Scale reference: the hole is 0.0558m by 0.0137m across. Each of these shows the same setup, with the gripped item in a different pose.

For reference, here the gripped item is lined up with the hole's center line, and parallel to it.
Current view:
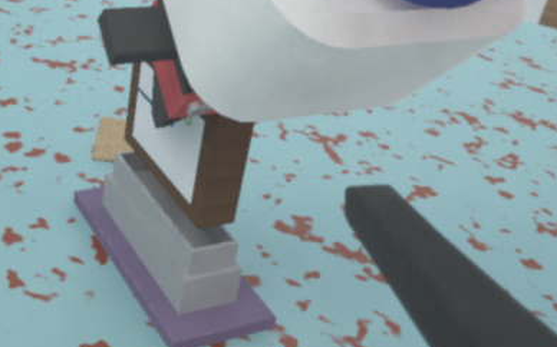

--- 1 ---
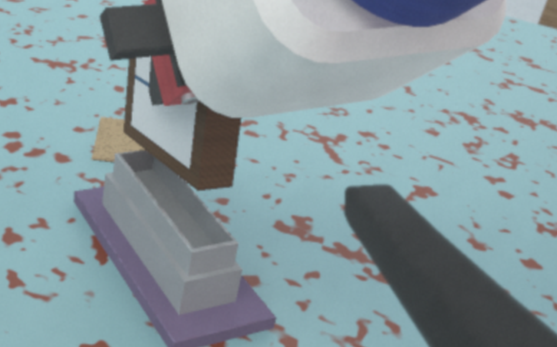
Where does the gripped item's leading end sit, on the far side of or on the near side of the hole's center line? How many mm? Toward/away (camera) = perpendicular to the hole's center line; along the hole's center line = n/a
Far side, 10 mm
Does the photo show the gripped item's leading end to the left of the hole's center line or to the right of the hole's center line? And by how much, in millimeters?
Left, 1 mm
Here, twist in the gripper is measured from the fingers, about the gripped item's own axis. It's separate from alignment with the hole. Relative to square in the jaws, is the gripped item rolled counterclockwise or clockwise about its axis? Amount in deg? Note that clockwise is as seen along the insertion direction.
Counterclockwise, 1 degree
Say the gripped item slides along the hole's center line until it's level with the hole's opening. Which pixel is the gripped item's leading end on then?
(170, 177)
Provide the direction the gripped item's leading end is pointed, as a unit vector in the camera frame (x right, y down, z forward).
[-0.09, 0.93, 0.35]

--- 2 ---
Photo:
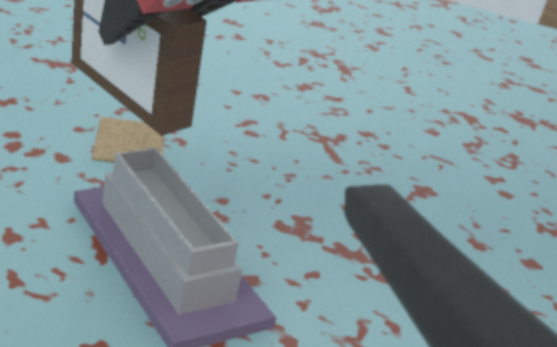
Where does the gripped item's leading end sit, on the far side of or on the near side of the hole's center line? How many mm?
Far side, 28 mm
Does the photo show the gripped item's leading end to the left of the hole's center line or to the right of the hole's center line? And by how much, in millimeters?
Left, 19 mm
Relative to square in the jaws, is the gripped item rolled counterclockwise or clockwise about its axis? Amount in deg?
Clockwise, 2 degrees
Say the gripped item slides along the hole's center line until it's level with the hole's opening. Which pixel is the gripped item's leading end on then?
(122, 144)
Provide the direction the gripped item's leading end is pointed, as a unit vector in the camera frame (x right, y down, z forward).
[-0.10, 0.82, 0.56]

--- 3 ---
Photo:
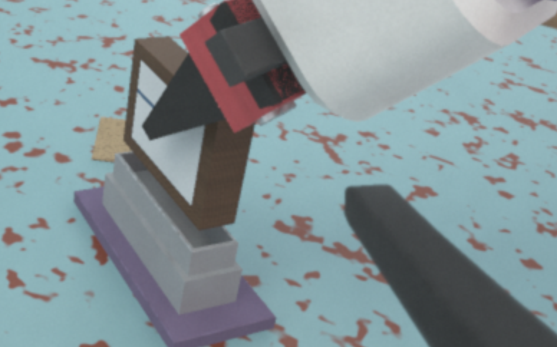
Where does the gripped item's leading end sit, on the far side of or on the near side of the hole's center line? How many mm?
0 mm
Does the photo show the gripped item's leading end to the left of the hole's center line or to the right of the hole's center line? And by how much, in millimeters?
0 mm
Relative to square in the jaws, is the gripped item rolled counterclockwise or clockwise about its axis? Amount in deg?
Clockwise, 25 degrees
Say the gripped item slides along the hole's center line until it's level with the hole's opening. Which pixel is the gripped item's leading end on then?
(172, 194)
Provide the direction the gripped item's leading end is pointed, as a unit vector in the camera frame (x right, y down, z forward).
[-0.12, 0.85, 0.51]

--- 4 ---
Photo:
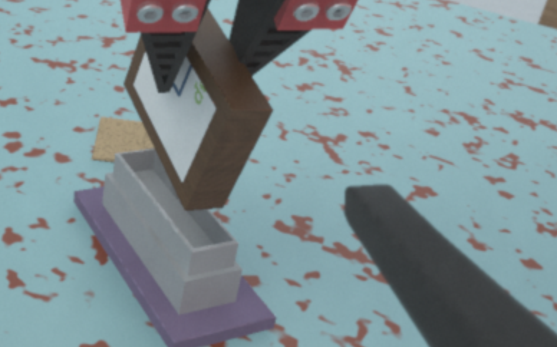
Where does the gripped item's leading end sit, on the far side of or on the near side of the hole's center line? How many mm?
Near side, 8 mm
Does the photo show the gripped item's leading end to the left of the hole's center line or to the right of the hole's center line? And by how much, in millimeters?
Left, 3 mm
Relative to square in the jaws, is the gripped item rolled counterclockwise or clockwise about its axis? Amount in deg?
Counterclockwise, 10 degrees
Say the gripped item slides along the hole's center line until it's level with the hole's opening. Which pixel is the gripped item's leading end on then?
(160, 206)
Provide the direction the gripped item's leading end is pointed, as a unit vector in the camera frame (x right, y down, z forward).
[-0.29, 0.70, 0.65]
